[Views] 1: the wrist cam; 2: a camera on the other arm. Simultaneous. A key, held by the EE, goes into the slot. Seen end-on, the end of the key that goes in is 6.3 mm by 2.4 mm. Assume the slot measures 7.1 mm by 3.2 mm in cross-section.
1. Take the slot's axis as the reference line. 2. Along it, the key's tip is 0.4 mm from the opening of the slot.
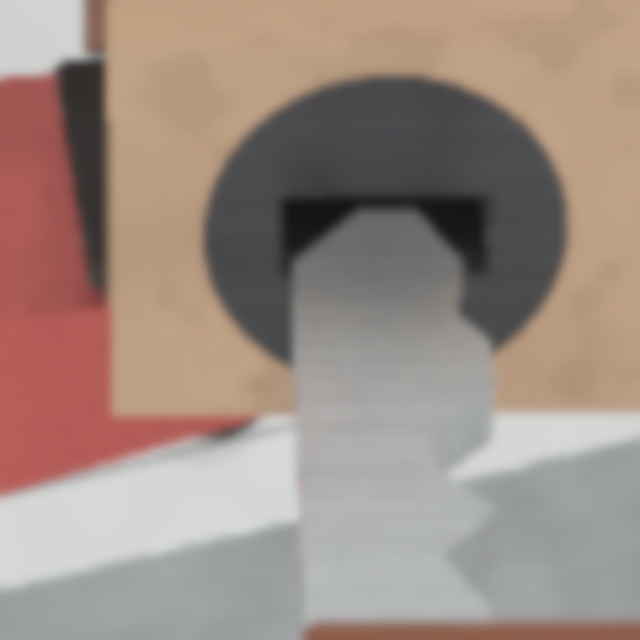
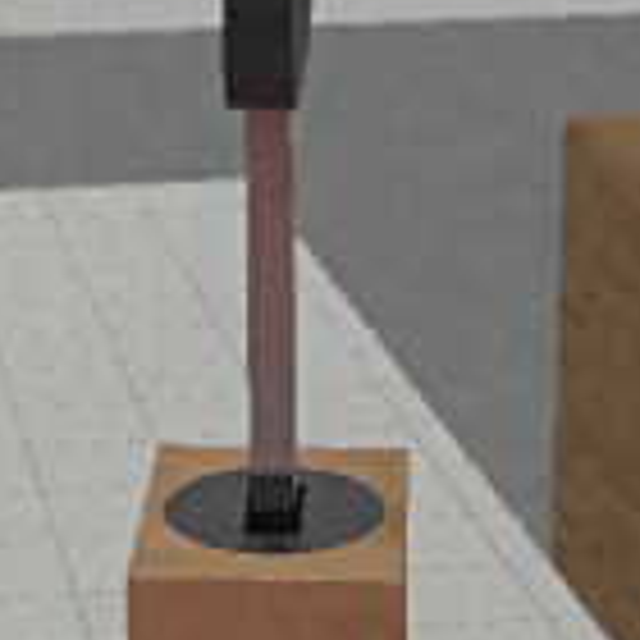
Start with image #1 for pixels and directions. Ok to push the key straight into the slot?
Yes. It's lined up and straight, so slide it straight in.
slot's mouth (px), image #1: x=385, y=235
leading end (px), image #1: x=385, y=241
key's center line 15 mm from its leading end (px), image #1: x=401, y=509
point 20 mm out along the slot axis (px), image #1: x=406, y=599
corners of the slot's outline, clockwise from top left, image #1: x=280, y=195, x=493, y=193, x=489, y=274, x=278, y=275
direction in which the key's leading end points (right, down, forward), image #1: [0.03, -0.70, 0.72]
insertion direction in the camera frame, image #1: [0.03, -0.70, 0.72]
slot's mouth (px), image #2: x=274, y=509
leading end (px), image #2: x=274, y=502
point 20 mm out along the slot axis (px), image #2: x=272, y=159
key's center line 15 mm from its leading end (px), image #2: x=272, y=242
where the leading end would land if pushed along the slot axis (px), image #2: x=274, y=509
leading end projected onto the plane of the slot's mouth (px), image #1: x=385, y=235
